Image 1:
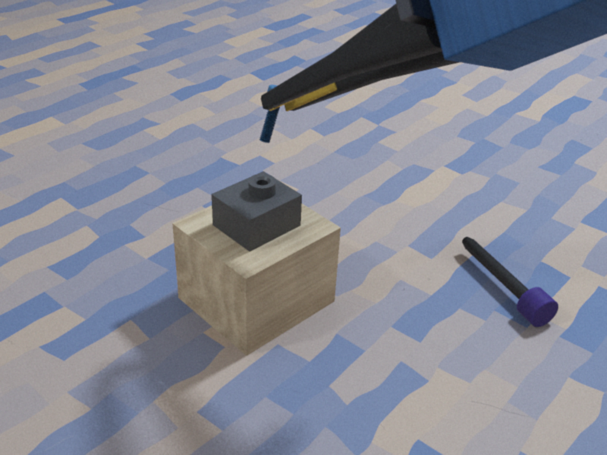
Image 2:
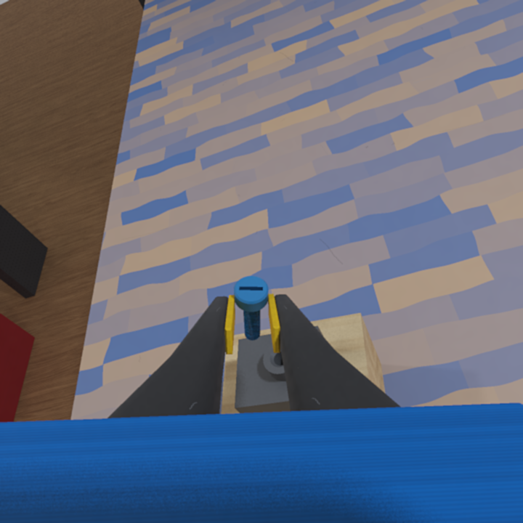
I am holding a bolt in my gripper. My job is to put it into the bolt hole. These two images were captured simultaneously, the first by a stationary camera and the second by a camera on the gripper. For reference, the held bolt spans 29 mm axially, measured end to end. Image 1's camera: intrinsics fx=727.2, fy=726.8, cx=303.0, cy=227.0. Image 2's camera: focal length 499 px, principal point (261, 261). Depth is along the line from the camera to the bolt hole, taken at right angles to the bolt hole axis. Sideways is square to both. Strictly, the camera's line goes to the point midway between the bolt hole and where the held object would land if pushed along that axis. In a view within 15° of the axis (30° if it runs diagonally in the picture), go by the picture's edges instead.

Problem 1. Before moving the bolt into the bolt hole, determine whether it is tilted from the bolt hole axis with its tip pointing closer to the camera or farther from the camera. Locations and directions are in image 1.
Closer
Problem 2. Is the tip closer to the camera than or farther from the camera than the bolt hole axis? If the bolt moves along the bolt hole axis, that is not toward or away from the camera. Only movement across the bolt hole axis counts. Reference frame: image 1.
Closer
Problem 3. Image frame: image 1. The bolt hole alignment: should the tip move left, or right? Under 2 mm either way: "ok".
ok
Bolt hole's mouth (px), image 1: (262, 180)
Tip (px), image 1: (264, 141)
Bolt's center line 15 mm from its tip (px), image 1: (272, 113)
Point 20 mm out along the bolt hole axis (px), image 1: (262, 148)
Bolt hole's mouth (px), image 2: (280, 356)
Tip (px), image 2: (252, 333)
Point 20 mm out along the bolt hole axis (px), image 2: (263, 333)
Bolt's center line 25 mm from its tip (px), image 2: (251, 295)
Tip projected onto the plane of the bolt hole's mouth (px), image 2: (276, 365)
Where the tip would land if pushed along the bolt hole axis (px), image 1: (264, 184)
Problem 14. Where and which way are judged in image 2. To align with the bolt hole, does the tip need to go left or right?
Right
